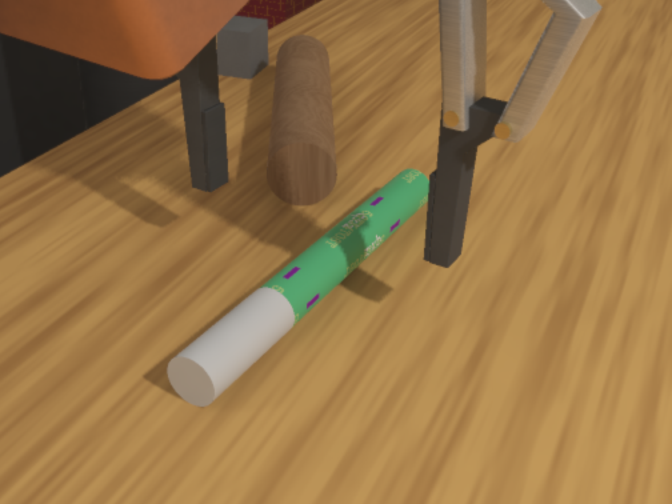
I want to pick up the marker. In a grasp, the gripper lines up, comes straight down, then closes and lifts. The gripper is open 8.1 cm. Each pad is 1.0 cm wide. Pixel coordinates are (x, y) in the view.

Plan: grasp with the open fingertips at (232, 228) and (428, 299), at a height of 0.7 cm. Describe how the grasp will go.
It's held firmly, and lifts cleanly.
